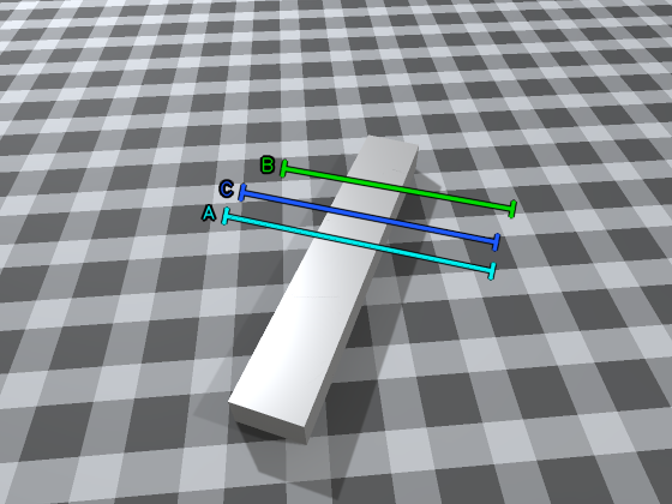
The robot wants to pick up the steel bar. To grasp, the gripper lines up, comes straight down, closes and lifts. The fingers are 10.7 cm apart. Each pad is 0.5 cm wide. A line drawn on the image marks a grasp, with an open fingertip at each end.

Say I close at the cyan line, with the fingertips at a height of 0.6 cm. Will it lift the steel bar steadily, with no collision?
Yes.
